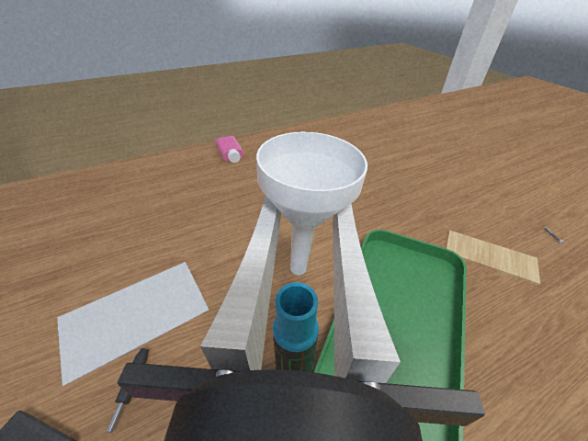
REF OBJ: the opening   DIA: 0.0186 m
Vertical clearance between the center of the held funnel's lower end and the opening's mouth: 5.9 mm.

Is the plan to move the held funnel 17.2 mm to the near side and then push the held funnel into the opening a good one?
Not yet. Swing the held funnel's back end 3° left, pivoting on its lower end. Then make that move, and slide it straight in.
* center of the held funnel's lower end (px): (298, 268)
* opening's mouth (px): (296, 300)
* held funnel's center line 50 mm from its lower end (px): (306, 201)
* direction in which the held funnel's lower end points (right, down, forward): [-0.07, 0.73, 0.68]
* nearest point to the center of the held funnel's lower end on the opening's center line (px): (296, 294)
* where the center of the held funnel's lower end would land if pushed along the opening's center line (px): (298, 274)
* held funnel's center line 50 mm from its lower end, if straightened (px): (300, 200)
